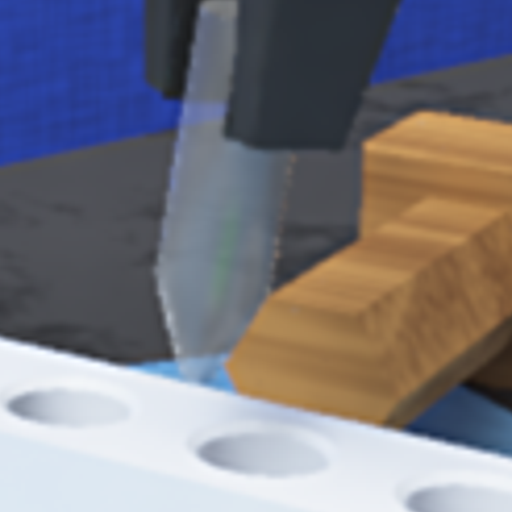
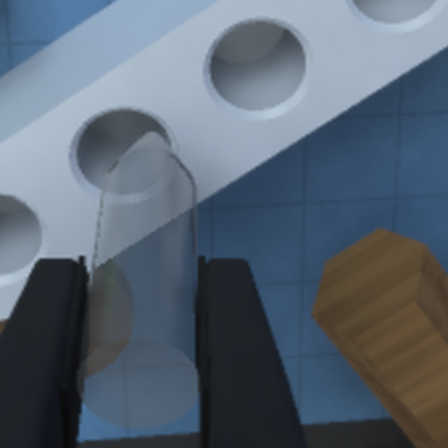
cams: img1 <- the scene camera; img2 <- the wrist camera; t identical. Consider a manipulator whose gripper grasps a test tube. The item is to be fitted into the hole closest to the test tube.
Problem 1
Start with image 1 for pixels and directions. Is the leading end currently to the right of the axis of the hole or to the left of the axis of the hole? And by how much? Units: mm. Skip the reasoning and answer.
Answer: left, 10.7 mm
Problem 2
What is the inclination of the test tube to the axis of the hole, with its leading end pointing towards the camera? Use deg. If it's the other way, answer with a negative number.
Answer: -1
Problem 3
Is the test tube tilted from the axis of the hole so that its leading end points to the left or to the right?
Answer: left
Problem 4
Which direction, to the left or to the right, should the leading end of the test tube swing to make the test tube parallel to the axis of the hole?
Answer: right
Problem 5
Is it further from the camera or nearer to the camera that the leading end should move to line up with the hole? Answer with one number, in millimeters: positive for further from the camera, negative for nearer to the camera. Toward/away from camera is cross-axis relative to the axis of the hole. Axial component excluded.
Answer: 0.0
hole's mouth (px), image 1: (262, 448)
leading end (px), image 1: (195, 379)
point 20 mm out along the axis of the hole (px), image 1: (266, 325)
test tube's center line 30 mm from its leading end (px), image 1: (227, 197)
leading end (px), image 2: (151, 141)
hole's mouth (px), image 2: (124, 156)
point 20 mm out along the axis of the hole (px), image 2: (126, 208)
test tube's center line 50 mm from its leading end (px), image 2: (141, 331)
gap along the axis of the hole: 10.5 mm
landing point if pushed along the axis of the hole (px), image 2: (149, 117)
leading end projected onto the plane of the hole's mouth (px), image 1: (193, 443)
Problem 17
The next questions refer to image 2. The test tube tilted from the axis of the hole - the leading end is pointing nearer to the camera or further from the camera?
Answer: nearer
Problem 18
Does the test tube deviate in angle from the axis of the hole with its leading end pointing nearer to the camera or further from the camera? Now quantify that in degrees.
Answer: nearer, 6 degrees
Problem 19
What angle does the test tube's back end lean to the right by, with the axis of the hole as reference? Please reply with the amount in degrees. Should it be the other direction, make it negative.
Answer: -5
